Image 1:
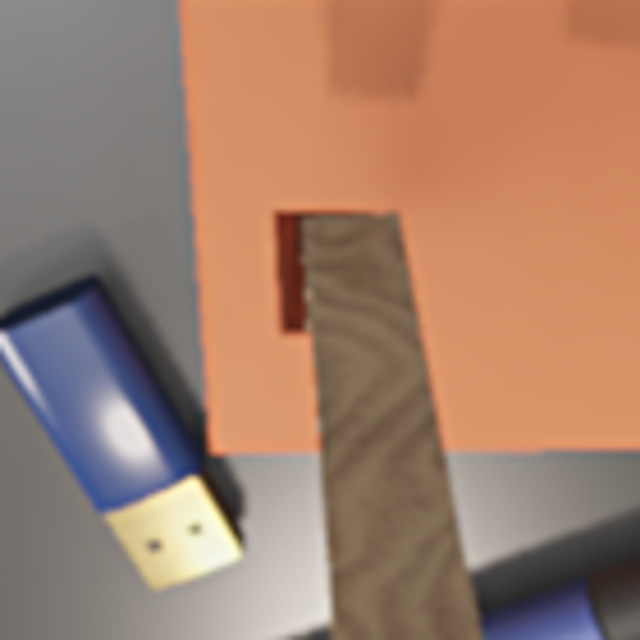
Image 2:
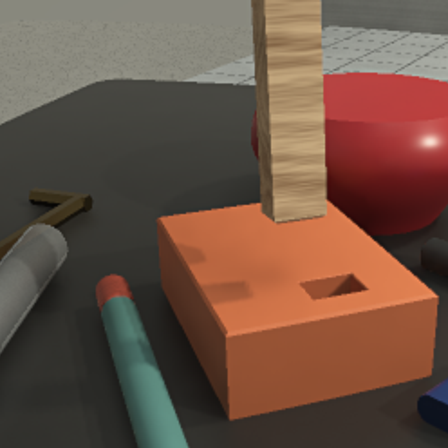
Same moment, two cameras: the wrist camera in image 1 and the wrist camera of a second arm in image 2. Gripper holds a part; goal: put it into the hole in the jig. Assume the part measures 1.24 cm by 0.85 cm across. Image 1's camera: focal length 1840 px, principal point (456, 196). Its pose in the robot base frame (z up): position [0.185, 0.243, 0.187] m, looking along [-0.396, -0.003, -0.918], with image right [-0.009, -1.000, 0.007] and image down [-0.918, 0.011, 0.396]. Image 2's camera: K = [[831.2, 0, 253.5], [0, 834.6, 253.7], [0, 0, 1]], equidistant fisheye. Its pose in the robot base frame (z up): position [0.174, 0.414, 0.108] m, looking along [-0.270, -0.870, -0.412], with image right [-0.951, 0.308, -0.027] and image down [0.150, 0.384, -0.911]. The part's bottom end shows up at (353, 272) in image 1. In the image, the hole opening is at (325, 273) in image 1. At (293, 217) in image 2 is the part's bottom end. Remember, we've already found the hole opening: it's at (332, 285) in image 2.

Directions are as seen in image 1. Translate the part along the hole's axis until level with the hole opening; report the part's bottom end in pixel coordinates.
(361, 198)

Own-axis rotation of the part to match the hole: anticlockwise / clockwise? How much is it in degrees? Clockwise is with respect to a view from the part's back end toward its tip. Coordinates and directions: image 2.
1° clockwise

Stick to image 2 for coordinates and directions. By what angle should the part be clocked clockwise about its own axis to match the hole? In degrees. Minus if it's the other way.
1

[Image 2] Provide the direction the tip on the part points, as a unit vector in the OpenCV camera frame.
[0.05, 0.95, 0.32]

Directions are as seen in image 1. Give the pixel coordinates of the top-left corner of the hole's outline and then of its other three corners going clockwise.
(273, 211), (372, 210), (376, 333), (280, 334)

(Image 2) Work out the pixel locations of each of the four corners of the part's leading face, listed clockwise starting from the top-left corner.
(266, 216), (310, 210), (321, 217), (276, 224)

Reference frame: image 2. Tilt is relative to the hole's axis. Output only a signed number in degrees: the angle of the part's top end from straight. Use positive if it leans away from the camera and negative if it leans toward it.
5

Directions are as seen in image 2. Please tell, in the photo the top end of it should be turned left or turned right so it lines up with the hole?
right

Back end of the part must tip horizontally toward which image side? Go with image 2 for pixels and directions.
Right

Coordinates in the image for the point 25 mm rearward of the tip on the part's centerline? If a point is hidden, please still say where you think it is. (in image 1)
(371, 415)

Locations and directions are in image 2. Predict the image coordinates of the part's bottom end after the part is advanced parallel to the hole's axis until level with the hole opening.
(294, 284)

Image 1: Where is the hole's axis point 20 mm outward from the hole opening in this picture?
(312, 370)

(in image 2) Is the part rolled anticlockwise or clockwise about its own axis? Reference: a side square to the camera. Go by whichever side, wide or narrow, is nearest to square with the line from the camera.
anticlockwise

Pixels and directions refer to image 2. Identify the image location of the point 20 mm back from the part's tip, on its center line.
(290, 128)

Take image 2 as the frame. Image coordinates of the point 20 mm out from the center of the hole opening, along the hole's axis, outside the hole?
(333, 204)
